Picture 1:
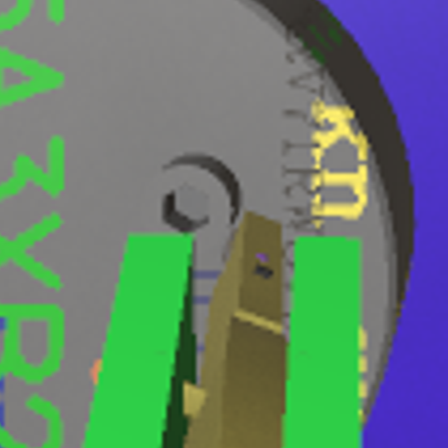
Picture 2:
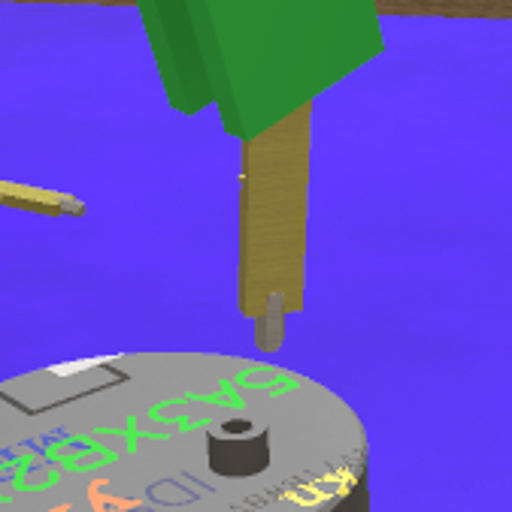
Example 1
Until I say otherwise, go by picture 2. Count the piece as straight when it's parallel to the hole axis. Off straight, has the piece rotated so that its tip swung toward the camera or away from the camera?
Away from the camera

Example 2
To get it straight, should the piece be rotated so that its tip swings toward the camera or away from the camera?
Toward the camera

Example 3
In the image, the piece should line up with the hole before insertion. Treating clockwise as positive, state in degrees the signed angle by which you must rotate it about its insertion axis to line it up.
-21°

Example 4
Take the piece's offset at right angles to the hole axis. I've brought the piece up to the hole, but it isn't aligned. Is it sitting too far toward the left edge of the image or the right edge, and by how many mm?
The right edge, 4.9 mm

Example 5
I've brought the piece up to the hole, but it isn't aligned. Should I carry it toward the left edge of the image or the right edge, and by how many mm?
The left edge, 4.9 mm

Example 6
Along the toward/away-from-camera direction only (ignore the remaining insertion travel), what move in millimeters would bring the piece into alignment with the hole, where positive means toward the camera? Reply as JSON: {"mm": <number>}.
{"mm": -5.9}

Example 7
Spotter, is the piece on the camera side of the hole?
Yes

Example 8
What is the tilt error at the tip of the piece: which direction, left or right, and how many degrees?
Left, 4°

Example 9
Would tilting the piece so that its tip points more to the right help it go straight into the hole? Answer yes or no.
yes
